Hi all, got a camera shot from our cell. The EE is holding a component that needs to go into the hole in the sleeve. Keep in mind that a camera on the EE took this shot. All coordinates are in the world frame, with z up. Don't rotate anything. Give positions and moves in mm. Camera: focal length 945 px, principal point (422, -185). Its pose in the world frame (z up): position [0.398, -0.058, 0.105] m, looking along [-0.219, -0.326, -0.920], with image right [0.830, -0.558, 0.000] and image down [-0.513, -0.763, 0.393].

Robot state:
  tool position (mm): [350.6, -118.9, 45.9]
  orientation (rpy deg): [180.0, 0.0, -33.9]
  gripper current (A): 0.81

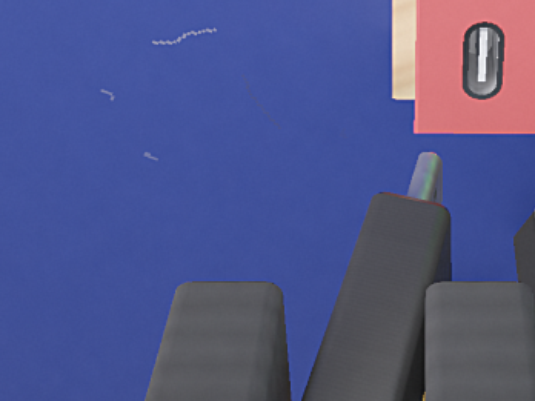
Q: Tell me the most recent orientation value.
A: [180.0, 0.0, -33.9]

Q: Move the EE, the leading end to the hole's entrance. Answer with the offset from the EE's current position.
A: [9.5, 4.1, -7.5]

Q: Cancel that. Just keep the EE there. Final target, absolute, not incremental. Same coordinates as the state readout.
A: [350.6, -118.9, 45.9]
